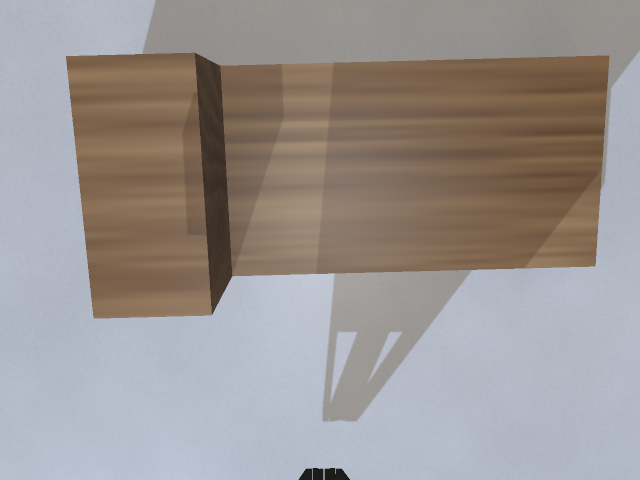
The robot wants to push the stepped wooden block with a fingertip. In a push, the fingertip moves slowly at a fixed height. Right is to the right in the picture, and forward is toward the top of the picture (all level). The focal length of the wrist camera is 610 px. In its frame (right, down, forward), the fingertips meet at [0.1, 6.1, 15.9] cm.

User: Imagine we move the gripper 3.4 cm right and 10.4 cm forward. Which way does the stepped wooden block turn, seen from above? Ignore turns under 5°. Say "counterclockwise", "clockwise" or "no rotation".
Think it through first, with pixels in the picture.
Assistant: The push goes from [323, 475] to [474, 63].
In the picture, it goes mostly up.
The center of mass is at [310, 171].
The push's line passes right of the center of mass.
Pushing up, right of the center of mass, turns it counterclockwise.
Answer: counterclockwise
